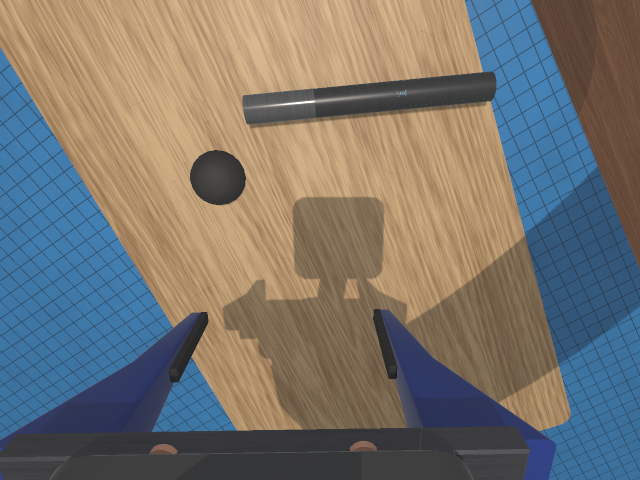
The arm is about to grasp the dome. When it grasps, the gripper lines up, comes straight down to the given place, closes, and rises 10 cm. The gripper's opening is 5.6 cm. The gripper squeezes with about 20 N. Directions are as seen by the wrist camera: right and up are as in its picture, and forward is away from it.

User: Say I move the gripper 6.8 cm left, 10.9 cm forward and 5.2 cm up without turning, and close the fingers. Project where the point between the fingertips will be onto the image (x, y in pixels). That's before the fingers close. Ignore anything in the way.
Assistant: (193, 197)

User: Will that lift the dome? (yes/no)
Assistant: no
